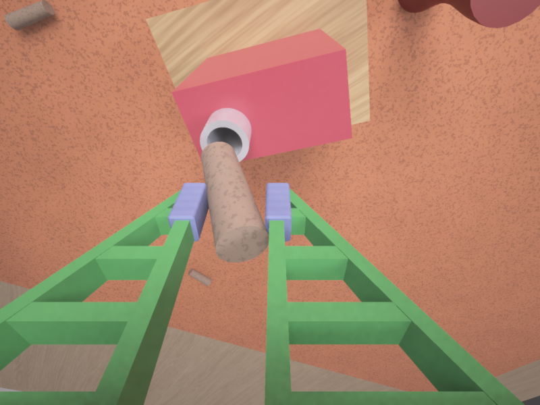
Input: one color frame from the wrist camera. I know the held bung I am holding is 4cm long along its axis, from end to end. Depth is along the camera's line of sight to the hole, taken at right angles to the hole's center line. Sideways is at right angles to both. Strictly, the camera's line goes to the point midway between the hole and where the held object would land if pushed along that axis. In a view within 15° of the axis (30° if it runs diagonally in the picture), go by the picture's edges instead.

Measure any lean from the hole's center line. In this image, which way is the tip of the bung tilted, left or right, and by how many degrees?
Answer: Left, 18 degrees

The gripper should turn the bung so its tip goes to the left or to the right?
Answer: So the tip goes to the right.
